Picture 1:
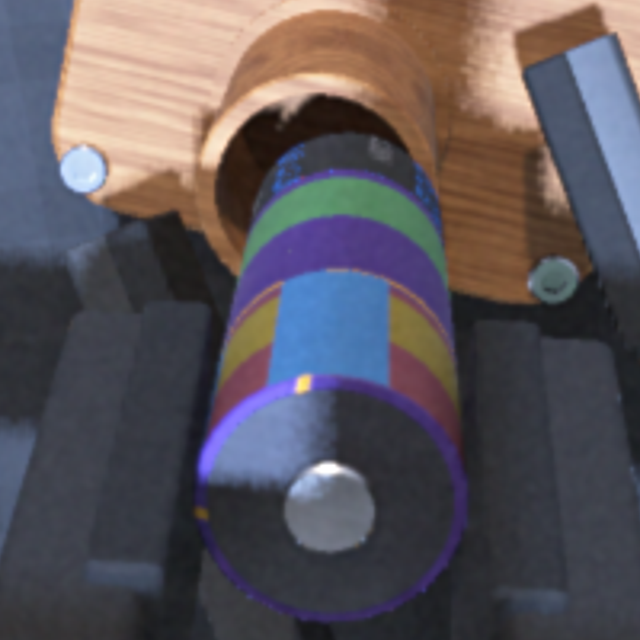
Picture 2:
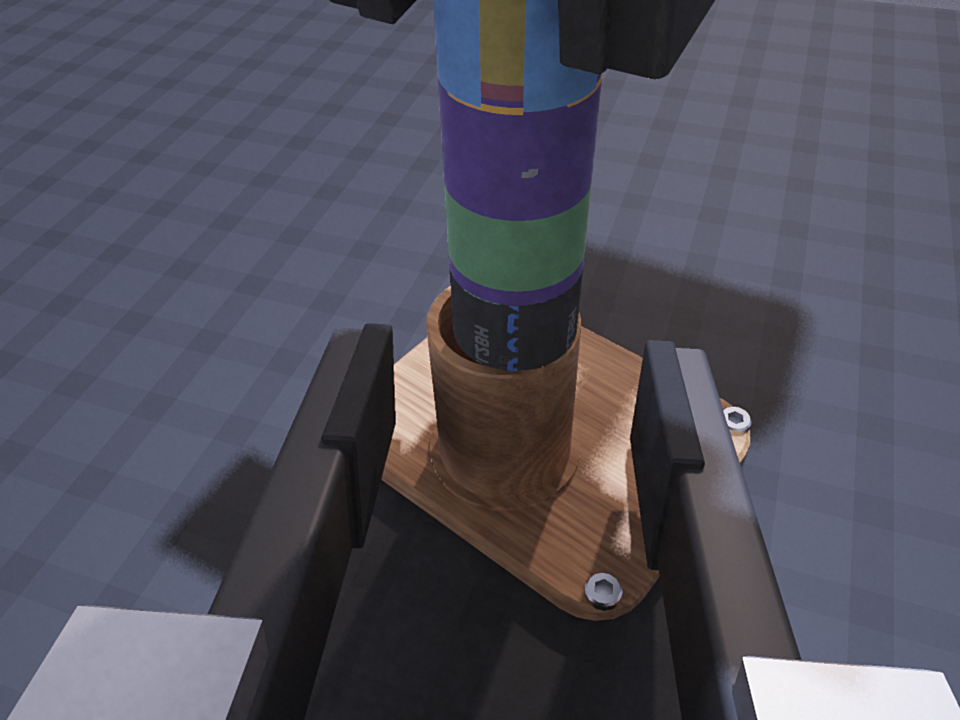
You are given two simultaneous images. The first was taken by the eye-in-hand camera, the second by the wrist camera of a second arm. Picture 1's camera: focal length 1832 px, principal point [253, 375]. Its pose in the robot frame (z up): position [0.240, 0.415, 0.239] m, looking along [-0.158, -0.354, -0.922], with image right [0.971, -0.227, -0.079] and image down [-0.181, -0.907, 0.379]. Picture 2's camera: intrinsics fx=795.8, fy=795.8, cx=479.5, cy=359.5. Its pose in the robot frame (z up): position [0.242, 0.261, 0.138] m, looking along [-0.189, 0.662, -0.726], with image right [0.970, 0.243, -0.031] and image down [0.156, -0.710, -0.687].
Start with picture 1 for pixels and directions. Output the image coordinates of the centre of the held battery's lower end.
[347, 224]
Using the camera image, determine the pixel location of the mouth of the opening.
[316, 193]
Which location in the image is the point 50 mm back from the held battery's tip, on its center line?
[336, 400]
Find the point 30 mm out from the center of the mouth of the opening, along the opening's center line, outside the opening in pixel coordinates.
[301, 282]
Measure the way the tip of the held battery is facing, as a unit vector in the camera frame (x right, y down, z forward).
[0.07, -0.38, 0.92]
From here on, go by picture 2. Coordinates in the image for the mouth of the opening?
[503, 319]
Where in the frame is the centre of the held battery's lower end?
[514, 326]
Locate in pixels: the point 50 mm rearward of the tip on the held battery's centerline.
[520, 38]
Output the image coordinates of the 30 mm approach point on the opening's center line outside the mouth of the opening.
[501, 172]
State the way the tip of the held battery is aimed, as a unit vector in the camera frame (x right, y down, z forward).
[0.02, 0.68, 0.73]
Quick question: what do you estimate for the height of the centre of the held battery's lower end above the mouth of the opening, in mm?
2.1 mm
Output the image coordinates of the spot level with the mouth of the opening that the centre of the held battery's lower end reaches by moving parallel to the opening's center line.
[514, 335]
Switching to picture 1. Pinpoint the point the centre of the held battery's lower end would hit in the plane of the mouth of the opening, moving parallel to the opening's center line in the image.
[347, 218]
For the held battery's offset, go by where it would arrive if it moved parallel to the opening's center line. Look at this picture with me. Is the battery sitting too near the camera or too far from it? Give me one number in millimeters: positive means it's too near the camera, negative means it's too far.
-2.4 mm
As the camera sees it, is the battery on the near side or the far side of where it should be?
the far side
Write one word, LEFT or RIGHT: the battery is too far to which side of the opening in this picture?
RIGHT
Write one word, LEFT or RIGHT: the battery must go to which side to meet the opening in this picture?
LEFT
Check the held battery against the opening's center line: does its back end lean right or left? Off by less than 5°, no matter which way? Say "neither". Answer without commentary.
neither
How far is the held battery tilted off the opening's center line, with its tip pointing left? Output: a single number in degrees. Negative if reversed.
1
